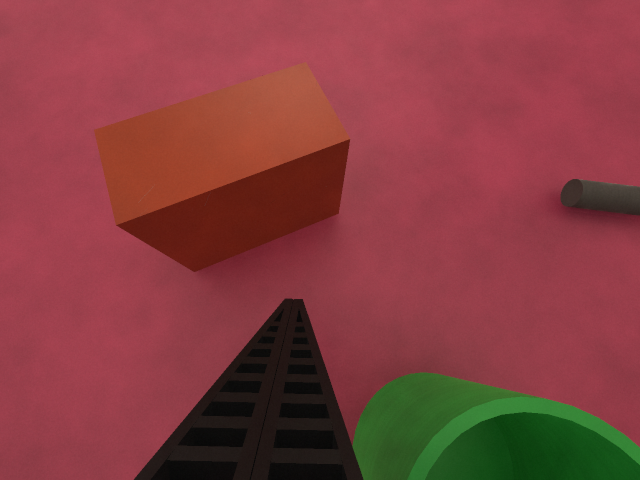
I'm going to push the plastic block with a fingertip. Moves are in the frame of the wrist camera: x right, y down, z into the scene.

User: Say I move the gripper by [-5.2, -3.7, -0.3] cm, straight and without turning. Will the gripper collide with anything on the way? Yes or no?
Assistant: Yes
